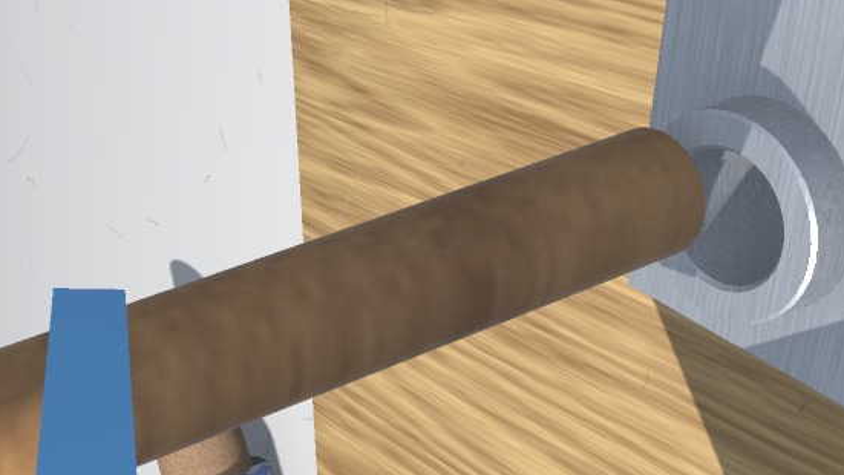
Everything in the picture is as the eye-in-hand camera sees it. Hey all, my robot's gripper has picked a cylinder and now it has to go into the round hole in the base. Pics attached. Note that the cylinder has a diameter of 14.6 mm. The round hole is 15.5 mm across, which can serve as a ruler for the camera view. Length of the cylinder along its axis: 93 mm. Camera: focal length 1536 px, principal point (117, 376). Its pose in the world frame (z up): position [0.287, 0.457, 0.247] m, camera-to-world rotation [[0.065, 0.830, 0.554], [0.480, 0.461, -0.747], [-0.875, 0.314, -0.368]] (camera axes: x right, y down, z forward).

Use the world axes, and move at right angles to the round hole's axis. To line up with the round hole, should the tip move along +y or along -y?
+y
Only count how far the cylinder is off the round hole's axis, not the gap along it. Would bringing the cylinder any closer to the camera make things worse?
No
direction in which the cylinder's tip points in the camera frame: [0.87, -0.32, 0.39]
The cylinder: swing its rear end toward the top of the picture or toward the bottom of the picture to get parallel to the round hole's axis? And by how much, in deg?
0°
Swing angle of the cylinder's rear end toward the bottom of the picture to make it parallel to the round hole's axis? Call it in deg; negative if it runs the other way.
0
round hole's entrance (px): (721, 219)
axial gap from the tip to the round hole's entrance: 1.5 mm
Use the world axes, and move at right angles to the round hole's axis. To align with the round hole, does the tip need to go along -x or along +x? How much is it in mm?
+x, 1.5 mm
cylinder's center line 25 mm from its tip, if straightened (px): (488, 251)
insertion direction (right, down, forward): [0.88, -0.31, 0.37]
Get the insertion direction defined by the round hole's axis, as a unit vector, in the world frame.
[0.00, 0.00, -1.00]
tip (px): (665, 187)
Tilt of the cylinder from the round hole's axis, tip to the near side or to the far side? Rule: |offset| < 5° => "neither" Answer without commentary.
neither
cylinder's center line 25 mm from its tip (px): (491, 251)
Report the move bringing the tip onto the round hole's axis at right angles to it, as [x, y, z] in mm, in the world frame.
[1.5, 6.9, 0.0]
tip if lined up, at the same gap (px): (711, 223)
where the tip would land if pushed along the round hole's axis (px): (676, 183)
